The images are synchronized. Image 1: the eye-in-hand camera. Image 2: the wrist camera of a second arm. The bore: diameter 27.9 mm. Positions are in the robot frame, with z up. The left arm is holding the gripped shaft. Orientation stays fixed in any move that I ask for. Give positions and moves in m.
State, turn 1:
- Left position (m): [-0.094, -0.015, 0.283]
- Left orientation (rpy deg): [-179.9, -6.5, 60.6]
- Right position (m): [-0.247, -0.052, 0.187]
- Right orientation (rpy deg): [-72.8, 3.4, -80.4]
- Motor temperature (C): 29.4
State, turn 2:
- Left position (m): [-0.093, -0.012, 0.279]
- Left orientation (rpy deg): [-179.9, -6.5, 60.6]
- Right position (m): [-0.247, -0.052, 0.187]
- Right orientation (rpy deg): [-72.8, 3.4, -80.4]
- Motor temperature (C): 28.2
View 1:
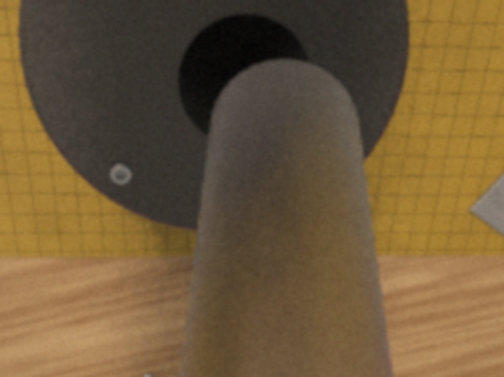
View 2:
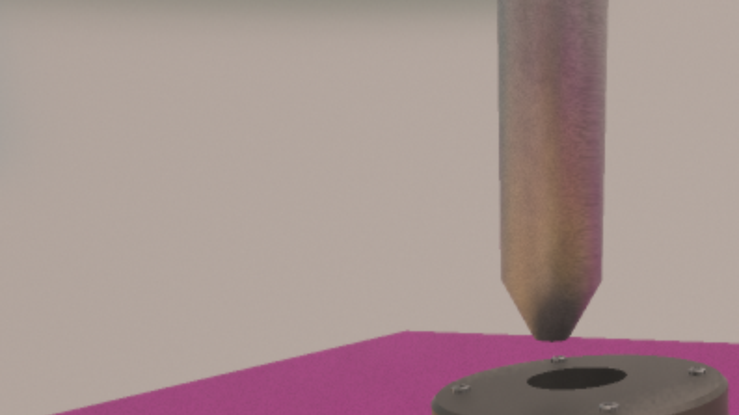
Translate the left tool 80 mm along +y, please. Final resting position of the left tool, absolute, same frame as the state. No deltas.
[-0.093, 0.068, 0.279]
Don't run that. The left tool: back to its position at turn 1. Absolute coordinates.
[-0.094, -0.015, 0.283]
